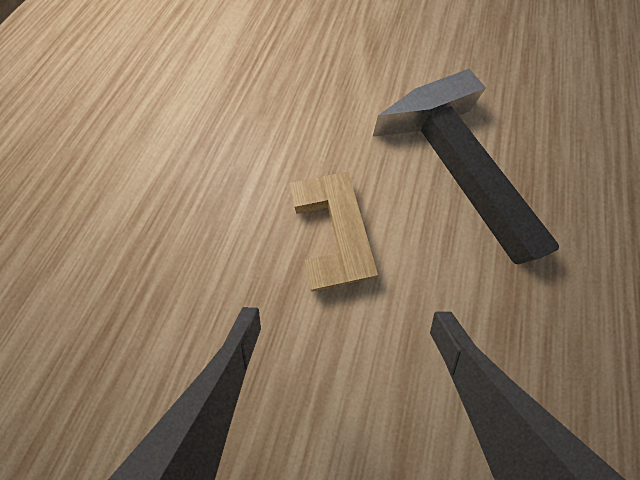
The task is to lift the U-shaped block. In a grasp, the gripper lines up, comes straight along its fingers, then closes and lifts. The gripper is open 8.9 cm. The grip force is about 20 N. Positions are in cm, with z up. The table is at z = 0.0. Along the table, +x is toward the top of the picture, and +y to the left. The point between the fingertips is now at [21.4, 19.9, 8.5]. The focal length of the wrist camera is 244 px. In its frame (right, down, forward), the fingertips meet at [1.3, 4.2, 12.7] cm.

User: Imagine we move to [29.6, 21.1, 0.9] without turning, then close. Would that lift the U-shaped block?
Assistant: Yes

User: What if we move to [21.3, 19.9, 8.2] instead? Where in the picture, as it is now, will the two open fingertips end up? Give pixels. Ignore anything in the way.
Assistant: [261, 320] and [429, 324]

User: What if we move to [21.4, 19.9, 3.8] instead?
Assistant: [277, 318] and [403, 321]

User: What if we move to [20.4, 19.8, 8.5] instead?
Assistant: [261, 339] and [436, 343]

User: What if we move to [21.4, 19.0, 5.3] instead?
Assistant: [287, 318] and [426, 321]
